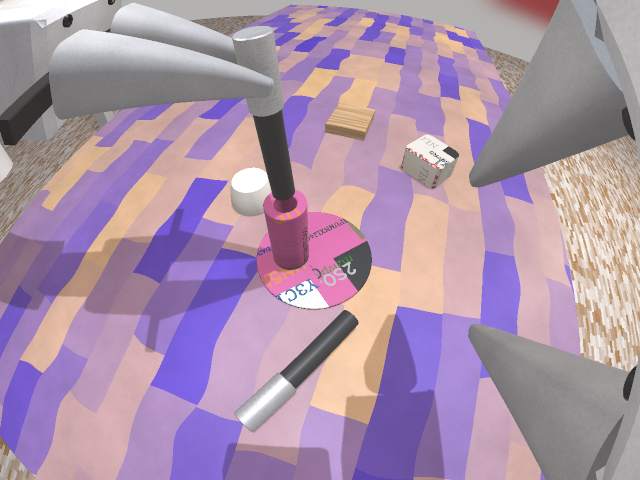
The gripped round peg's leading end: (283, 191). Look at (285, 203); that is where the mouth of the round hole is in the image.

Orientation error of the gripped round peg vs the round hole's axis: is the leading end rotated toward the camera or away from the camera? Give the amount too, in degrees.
Away, 3°

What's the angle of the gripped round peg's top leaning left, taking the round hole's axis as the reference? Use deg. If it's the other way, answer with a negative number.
4

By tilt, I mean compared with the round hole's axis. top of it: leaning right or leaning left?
left

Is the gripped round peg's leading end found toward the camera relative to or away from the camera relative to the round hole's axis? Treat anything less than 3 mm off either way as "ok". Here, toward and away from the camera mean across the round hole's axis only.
ok
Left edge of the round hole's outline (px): (273, 204)
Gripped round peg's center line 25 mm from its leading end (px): (276, 158)
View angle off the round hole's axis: 44°
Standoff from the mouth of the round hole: 10.4 mm
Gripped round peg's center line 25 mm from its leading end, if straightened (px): (279, 156)
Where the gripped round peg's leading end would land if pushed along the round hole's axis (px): (285, 204)
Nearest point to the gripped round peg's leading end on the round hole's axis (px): (283, 190)
